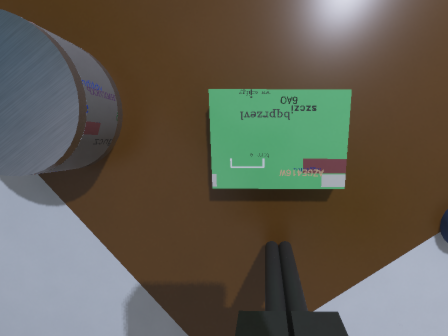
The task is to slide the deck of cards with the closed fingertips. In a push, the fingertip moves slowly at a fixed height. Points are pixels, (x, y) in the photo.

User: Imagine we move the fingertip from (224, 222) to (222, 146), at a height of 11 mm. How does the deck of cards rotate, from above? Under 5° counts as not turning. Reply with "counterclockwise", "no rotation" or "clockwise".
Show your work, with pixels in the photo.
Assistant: In the photo, it goes mostly up.
The center of mass is at (278, 141).
The push's line passes left of the center of mass.
Pushing up, left of the center of mass, turns it clockwise.
Answer: clockwise
